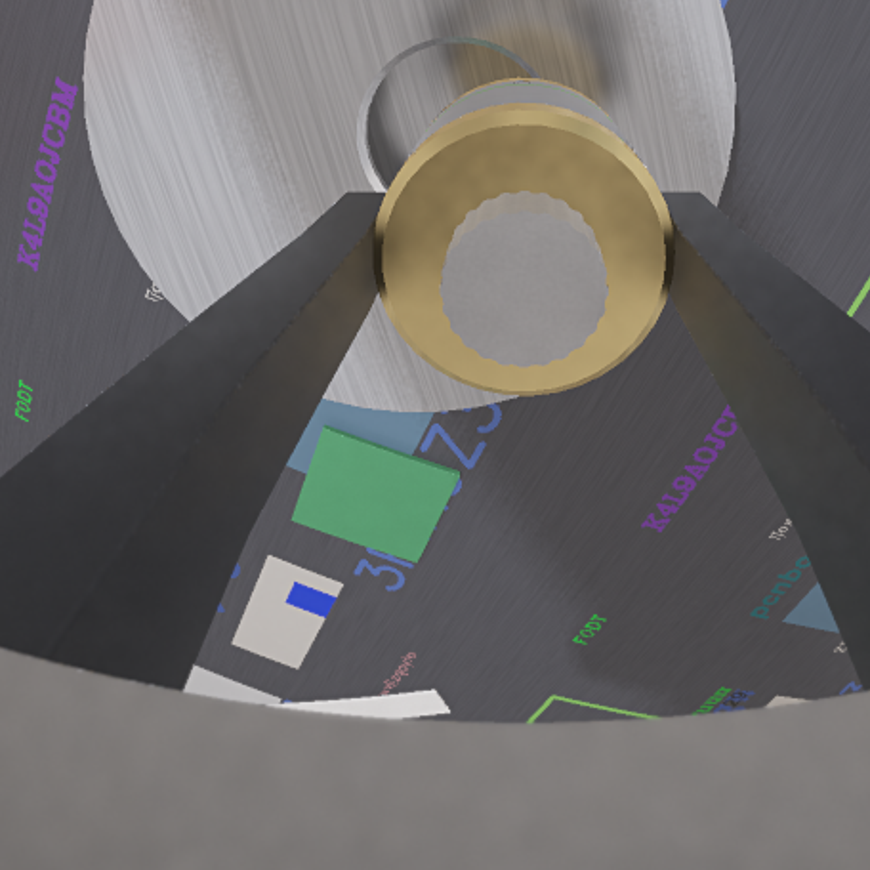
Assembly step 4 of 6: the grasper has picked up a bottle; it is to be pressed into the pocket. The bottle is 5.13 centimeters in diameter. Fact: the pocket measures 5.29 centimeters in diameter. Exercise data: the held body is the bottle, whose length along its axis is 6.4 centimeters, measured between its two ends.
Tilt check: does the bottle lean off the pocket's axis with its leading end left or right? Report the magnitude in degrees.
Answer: 1° right
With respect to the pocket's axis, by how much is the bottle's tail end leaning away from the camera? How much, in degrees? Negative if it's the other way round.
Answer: -5
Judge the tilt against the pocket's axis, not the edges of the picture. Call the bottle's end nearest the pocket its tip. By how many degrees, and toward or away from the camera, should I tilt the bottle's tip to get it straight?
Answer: 5 degrees, toward the camera.
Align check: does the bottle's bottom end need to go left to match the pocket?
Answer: Yes
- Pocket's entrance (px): (458, 138)
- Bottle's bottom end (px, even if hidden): (523, 189)
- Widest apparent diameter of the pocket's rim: 191 px
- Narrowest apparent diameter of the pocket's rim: 182 px
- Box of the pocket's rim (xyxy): [364, 44, 553, 227]
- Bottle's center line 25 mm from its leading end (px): (523, 219)
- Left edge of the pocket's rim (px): (364, 125)
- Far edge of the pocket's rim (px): (447, 226)
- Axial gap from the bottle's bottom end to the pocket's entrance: 40 mm
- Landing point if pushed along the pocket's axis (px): (523, 140)
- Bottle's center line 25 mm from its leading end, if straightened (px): (523, 230)
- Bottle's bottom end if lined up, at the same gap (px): (444, 186)
